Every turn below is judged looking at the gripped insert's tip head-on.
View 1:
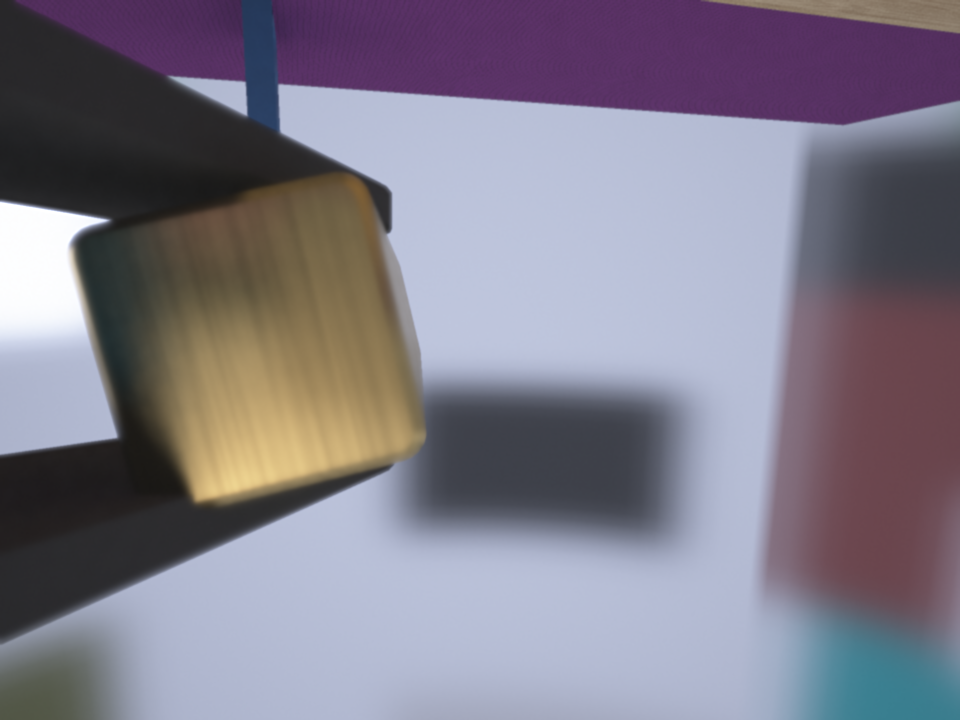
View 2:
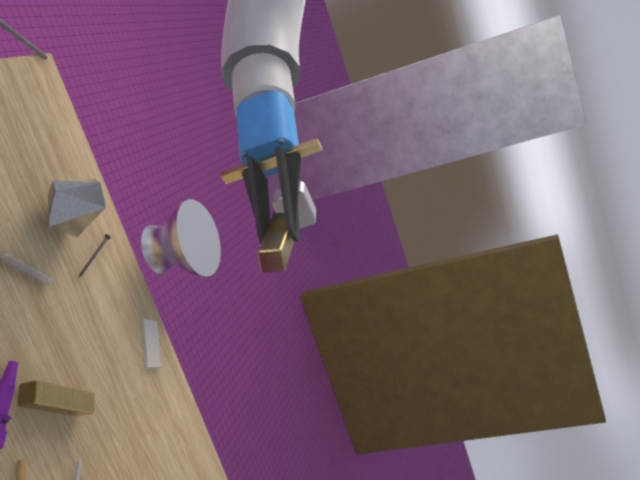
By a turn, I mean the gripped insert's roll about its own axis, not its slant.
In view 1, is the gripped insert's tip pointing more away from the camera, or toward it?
away

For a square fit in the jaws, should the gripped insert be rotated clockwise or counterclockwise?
counterclockwise
